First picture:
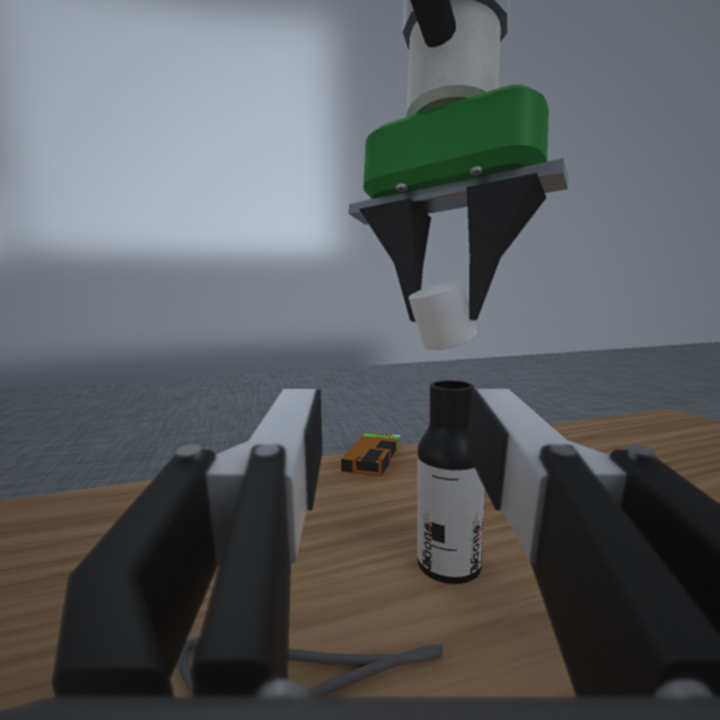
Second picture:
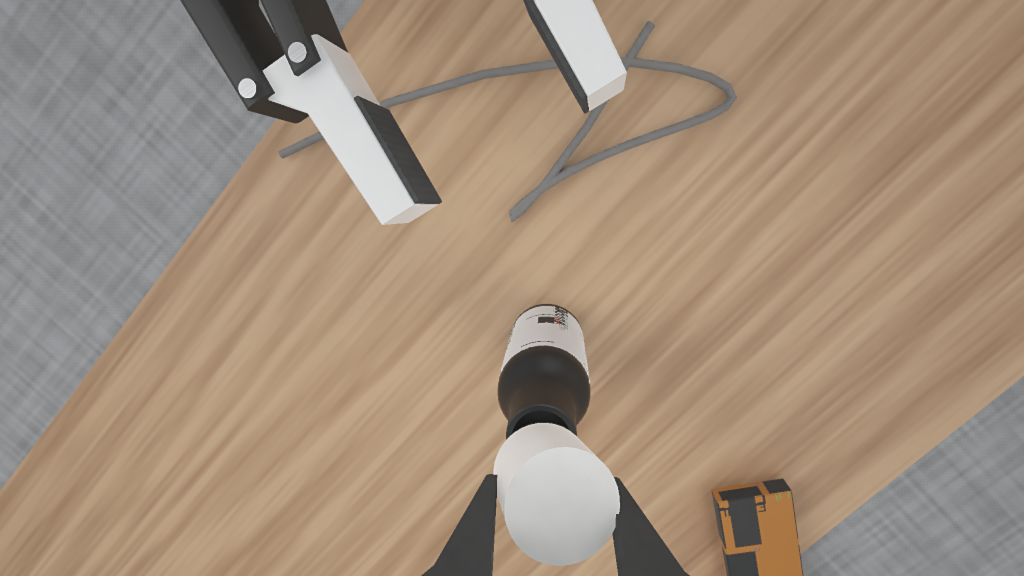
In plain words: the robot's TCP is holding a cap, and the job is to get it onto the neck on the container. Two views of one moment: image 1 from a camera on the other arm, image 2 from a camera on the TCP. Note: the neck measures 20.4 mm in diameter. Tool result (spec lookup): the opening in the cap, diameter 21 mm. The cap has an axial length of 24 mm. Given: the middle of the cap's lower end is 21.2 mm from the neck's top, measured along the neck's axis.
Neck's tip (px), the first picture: (451, 384)
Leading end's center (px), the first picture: (449, 340)
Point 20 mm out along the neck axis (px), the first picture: (452, 342)
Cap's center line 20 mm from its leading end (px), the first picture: (438, 298)
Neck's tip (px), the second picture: (541, 437)
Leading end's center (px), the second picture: (542, 471)
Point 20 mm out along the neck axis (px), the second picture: (539, 475)
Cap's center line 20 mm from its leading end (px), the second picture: (558, 499)
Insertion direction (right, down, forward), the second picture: [0.07, -0.22, 0.97]
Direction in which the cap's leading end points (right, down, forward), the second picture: [-0.13, 0.02, 0.99]
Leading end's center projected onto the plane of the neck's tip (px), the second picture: (543, 432)
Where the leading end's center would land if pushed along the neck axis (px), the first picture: (449, 385)
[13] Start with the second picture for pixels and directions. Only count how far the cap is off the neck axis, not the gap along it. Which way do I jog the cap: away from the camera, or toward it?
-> away
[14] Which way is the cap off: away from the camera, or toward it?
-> toward
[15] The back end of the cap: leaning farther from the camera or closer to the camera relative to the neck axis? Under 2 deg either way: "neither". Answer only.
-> Closer
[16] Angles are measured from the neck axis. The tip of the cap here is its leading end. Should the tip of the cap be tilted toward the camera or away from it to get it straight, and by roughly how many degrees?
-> Toward the camera, 14.6°
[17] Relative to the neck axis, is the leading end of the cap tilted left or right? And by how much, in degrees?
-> Left, 11.0 deg
